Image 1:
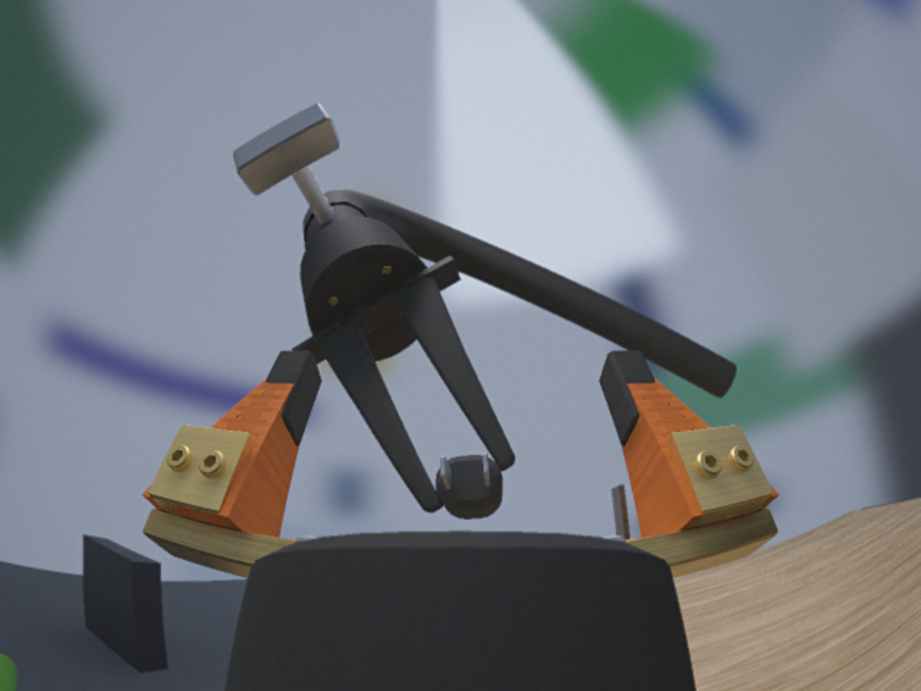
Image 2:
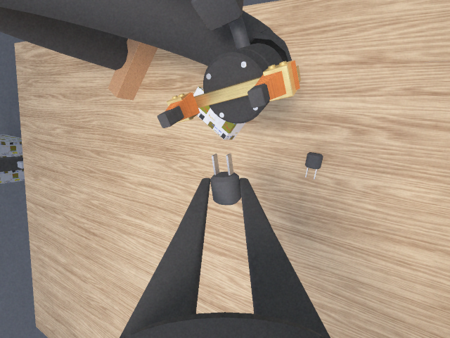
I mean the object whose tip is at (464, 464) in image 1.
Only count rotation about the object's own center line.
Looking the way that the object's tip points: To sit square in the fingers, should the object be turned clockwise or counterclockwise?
Clockwise
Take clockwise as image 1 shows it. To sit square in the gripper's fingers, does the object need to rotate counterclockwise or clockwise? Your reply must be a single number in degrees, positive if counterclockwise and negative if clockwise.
27
